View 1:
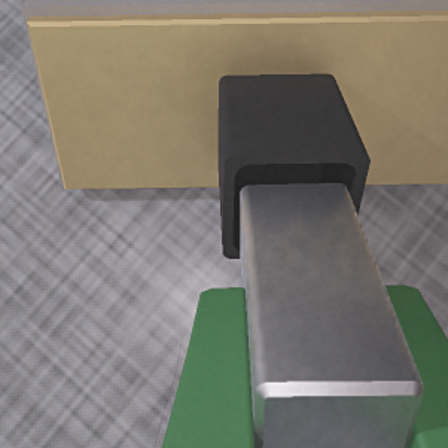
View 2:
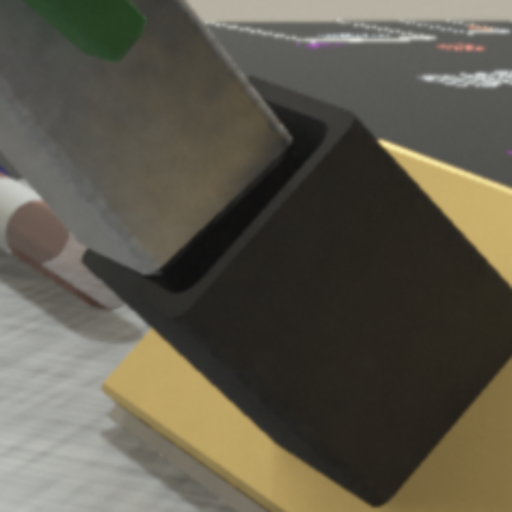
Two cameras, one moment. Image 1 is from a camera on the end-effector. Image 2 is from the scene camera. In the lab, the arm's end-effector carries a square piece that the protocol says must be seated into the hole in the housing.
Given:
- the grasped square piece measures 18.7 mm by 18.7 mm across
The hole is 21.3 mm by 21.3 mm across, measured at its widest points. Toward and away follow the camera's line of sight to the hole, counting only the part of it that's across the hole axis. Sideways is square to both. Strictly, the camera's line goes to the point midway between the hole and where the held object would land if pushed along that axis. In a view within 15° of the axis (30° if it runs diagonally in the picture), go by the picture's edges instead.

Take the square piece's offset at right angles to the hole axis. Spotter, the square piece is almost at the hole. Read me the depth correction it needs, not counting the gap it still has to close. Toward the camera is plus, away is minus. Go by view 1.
+2.1 mm
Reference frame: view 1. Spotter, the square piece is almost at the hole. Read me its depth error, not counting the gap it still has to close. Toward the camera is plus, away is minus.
-2.1 mm
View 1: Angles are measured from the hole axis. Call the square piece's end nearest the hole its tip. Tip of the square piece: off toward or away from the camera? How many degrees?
Away, 6°
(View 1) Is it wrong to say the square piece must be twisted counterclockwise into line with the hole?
Yes
